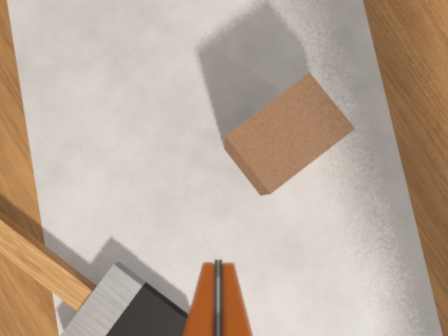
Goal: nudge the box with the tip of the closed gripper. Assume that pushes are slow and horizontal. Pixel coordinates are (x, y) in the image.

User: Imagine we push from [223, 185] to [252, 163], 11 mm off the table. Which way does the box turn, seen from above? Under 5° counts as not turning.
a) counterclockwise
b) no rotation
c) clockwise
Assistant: b
